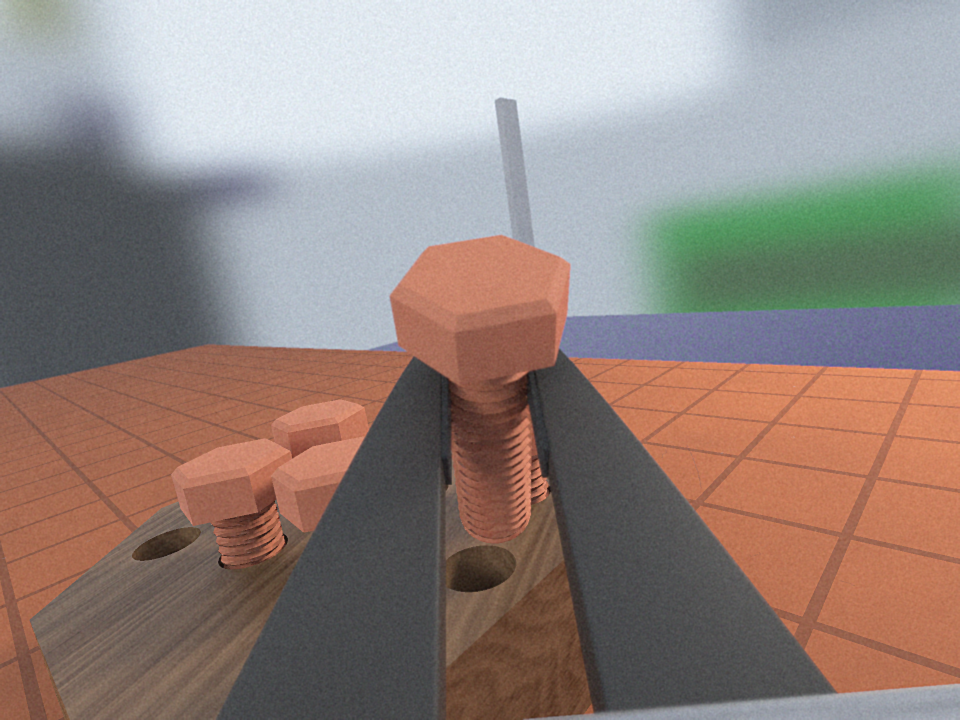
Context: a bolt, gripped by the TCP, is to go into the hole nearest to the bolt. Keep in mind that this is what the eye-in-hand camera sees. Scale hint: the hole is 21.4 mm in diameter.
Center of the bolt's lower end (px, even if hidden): (495, 513)
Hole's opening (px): (477, 567)
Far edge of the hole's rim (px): (475, 546)
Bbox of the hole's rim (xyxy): [438, 545, 516, 592]
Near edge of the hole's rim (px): (480, 591)
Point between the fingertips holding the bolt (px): (484, 350)
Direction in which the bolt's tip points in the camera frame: [0.05, 0.79, 0.61]
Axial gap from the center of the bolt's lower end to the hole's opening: 11.9 mm
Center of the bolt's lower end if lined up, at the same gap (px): (471, 527)
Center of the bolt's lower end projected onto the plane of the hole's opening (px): (501, 552)

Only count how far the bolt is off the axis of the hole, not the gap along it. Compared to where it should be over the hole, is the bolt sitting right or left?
right

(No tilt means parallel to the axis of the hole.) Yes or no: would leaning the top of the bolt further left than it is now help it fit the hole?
yes

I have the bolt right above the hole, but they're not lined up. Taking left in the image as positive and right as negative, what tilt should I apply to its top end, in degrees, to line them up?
3°

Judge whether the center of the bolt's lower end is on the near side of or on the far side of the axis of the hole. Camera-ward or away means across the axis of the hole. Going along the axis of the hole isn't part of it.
Far side

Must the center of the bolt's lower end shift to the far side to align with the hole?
No

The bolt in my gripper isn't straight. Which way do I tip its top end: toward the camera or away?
Away from the camera.

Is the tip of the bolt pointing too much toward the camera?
No
